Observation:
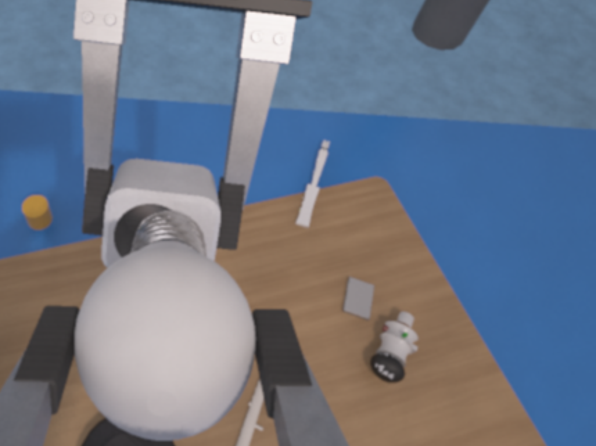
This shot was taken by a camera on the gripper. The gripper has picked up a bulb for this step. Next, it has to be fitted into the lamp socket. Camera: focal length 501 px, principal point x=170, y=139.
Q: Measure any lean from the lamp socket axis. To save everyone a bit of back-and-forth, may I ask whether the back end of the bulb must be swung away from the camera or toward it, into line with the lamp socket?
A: Away
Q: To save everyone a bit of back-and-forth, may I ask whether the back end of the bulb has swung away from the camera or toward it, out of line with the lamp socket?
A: Toward
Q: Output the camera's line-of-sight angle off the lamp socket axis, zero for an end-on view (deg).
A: 27 deg
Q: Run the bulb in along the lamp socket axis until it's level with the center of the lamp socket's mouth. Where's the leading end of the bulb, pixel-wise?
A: x=169, y=239
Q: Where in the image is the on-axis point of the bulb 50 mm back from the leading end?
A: x=165, y=325
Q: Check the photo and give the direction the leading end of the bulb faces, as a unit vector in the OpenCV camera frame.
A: [0.02, -0.25, 0.97]
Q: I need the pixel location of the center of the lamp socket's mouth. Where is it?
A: x=150, y=238
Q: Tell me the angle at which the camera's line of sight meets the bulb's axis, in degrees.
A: 26 deg
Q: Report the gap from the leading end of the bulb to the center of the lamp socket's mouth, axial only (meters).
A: 0.002 m
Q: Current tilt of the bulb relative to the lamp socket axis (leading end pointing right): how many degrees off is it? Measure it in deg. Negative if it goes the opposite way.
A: 0
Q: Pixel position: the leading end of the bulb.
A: x=169, y=241
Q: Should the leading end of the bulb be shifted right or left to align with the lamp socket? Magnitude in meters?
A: left, 0.007 m
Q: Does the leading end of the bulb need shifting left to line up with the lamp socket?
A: yes
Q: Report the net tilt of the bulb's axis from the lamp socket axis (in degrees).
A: 2 deg
